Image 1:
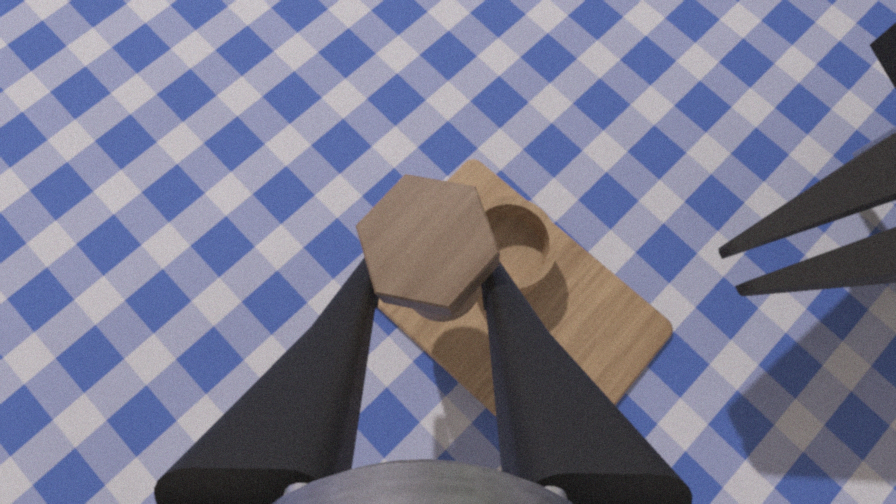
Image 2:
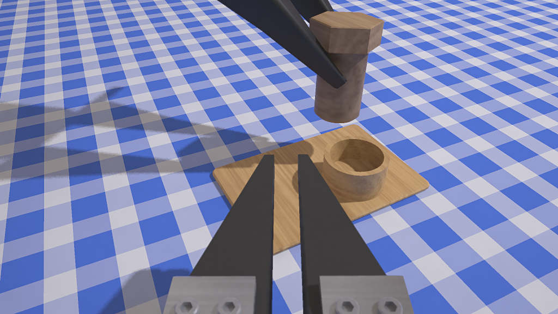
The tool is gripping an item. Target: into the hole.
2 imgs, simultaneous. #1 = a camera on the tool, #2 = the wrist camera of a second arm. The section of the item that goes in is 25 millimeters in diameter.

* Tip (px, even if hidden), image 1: (442, 284)
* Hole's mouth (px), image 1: (509, 241)
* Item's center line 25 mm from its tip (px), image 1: (436, 265)
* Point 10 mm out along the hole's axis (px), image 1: (513, 233)
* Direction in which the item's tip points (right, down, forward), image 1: [0.07, 0.27, 0.96]
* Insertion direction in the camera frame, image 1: [-0.03, 0.27, 0.96]
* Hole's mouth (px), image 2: (356, 154)
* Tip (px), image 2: (336, 114)
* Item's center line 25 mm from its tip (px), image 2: (341, 71)
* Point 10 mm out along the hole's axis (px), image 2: (358, 138)
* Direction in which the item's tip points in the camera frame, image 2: [-0.03, 0.84, 0.54]
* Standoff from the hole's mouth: 6.9 mm
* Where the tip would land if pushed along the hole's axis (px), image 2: (335, 124)
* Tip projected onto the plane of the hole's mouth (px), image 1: (442, 288)
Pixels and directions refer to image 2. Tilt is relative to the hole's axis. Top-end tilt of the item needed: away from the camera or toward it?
The top end needs tilting 5.8° toward the camera.
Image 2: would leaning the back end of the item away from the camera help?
no
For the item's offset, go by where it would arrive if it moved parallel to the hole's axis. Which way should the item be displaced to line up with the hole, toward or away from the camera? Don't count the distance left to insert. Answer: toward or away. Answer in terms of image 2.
toward
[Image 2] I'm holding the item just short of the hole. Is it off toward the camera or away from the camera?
It's off away from the camera.
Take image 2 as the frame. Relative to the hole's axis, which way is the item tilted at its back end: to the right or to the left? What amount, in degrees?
Right, 0.8°
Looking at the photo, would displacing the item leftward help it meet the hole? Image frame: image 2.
No
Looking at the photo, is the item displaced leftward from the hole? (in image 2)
Yes
